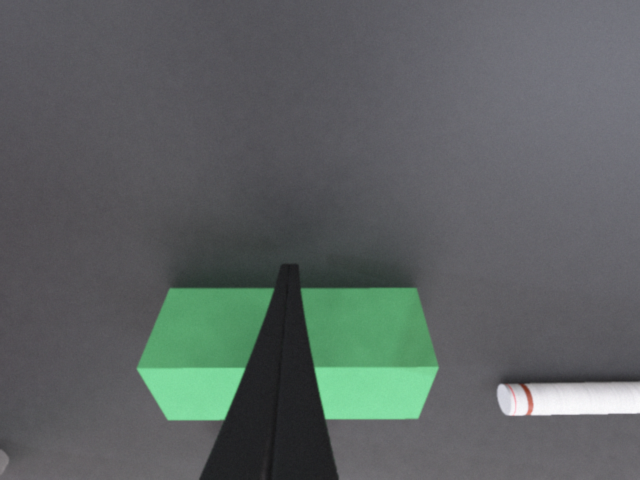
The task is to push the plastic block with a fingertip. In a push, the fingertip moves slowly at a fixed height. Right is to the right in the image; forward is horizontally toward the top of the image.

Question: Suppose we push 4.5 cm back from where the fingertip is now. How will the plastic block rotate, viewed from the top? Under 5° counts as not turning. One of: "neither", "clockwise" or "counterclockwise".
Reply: neither
